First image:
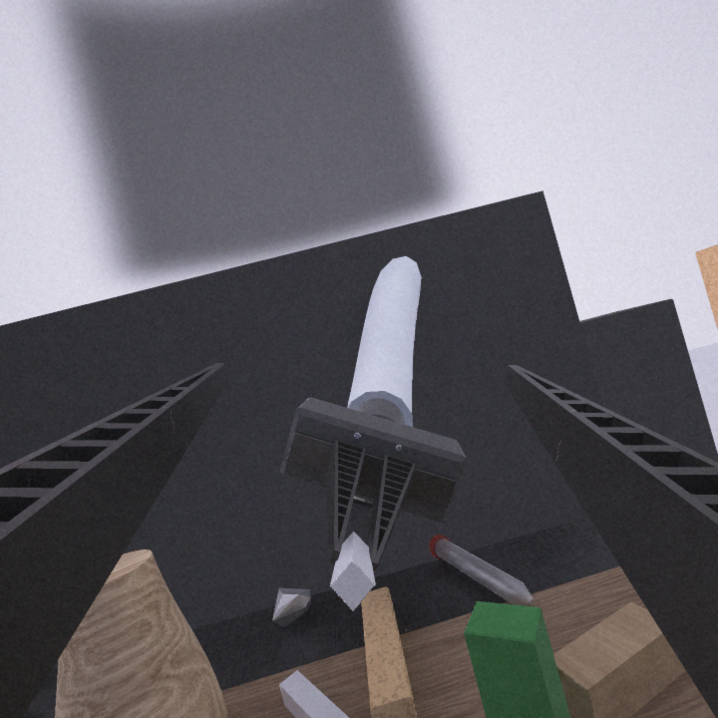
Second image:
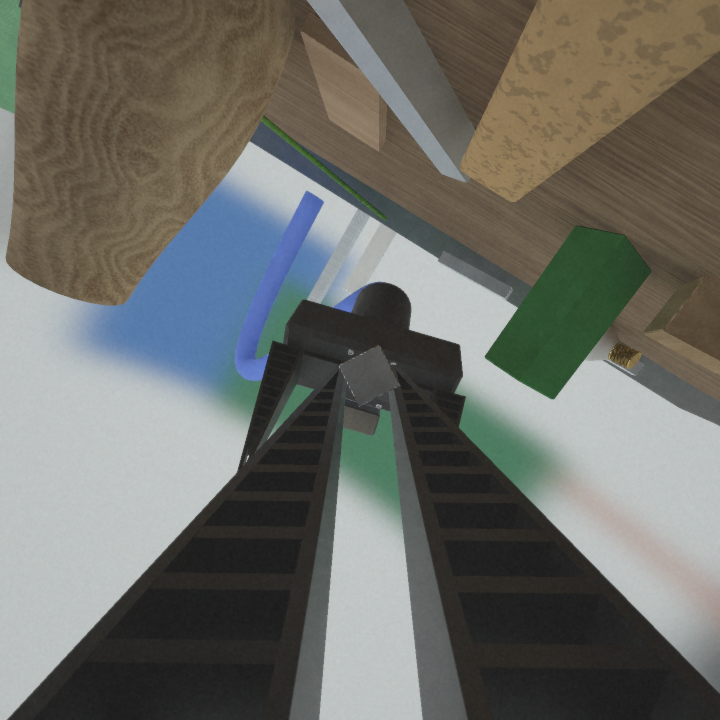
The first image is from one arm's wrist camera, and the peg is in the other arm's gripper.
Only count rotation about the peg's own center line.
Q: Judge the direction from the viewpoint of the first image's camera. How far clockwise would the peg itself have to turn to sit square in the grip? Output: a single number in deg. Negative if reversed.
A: -27
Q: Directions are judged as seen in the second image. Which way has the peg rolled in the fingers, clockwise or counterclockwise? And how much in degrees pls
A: Counterclockwise, 27°
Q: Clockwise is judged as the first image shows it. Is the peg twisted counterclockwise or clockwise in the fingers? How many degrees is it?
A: Clockwise, 27°
